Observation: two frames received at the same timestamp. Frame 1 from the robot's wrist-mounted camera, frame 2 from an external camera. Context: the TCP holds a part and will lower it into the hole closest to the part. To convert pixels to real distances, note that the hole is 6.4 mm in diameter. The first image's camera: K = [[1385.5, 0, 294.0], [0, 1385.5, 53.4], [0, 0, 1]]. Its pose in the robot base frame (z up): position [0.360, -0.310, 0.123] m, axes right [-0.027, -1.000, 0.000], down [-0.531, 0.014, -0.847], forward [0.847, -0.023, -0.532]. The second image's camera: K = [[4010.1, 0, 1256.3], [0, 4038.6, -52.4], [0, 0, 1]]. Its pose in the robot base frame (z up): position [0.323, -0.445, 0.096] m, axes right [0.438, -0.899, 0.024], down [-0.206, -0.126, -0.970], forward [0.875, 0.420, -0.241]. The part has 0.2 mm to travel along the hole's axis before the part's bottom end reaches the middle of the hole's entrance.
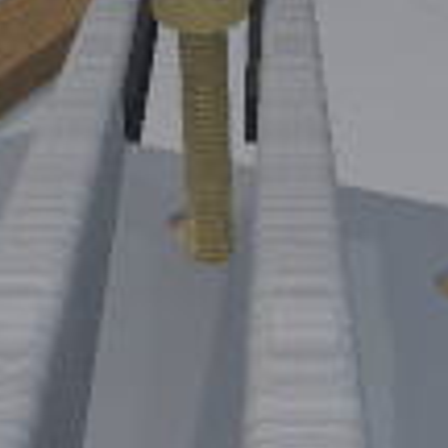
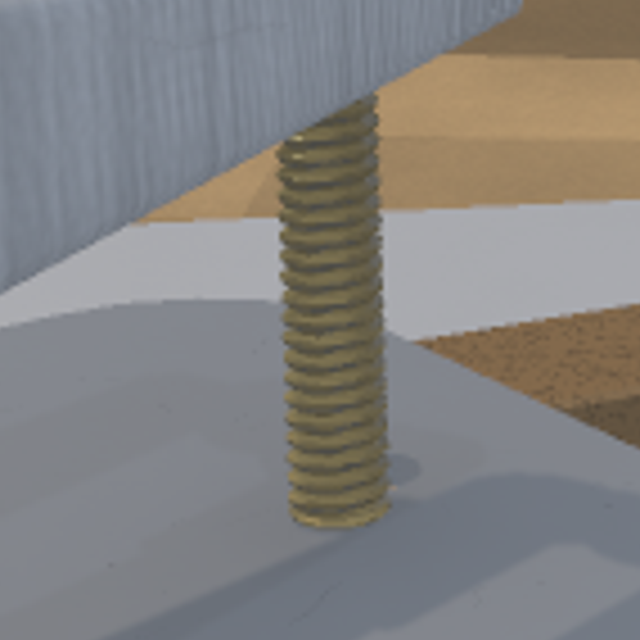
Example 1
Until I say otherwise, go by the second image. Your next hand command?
Move the part 2 mm right and 7 mm farther from the camera. Then slide it straight in.
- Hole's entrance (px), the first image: [191, 223]
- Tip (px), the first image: [211, 252]
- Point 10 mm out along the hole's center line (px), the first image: [188, 162]
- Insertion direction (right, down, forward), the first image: [0.00, 0.85, 0.53]
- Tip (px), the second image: [339, 511]
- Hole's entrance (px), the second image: [367, 471]
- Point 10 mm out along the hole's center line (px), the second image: [362, 312]
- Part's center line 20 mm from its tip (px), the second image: [329, 182]
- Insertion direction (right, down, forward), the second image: [-0.02, 0.97, 0.24]
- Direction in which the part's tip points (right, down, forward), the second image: [-0.02, 0.97, 0.24]
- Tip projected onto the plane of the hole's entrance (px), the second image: [340, 514]
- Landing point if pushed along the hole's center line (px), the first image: [211, 253]
